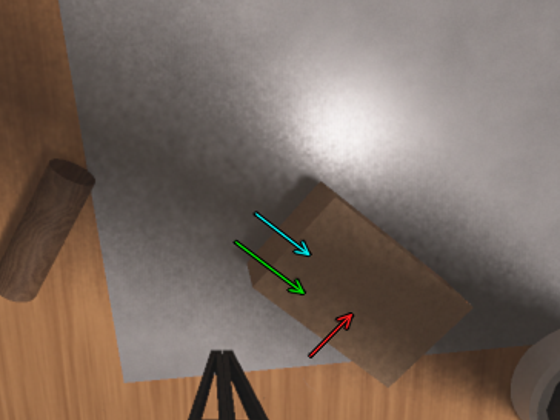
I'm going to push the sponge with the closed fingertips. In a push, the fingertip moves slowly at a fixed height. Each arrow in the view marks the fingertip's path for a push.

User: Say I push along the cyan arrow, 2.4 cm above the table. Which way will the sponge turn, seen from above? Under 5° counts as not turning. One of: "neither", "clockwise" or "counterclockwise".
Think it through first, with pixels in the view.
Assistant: The push goes from (256, 213) to (308, 254).
In the view, it goes mostly right.
The center of mass is at (354, 284). Projected to the push's height, it's at (359, 292).
The push's line passes through the center of mass.
Pushing right, through the center of mass, slides it with almost no turn.
Answer: neither
